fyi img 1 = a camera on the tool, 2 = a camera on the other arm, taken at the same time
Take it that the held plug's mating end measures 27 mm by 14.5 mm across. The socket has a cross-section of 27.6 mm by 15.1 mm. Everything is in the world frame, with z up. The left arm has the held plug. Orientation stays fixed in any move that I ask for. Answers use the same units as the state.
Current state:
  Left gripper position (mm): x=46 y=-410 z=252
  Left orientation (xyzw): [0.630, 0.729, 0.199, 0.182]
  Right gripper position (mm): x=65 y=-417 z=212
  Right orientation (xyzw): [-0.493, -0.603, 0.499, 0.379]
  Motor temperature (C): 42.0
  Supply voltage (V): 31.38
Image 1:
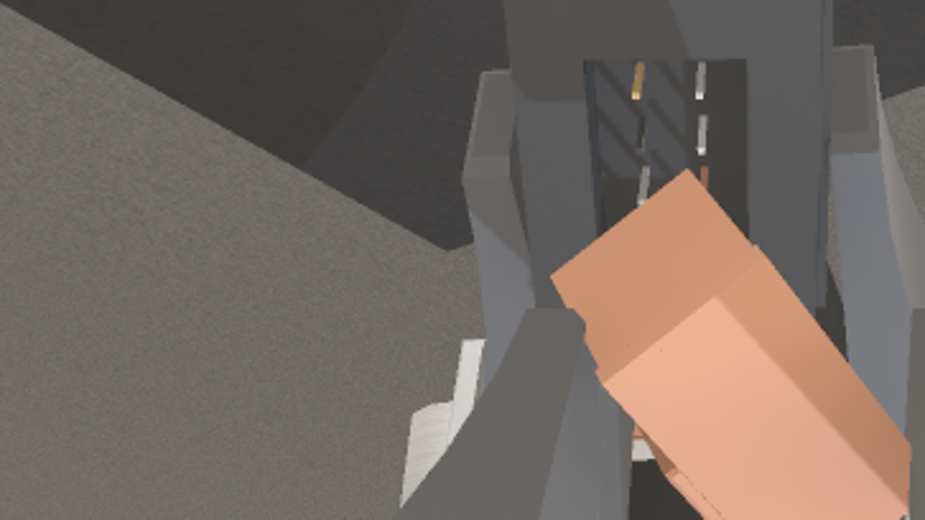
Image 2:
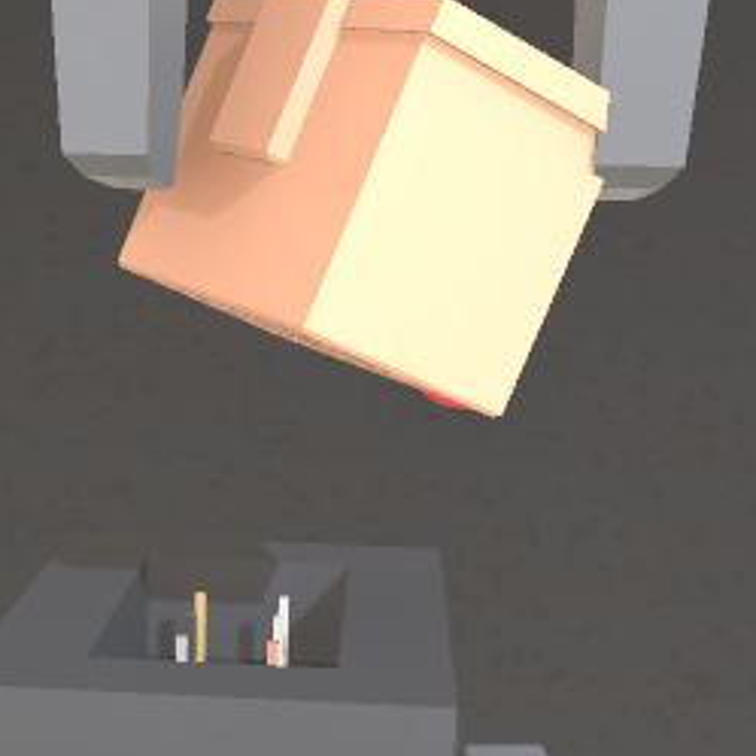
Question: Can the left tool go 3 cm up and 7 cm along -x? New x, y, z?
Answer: x=-24 y=-410 z=282
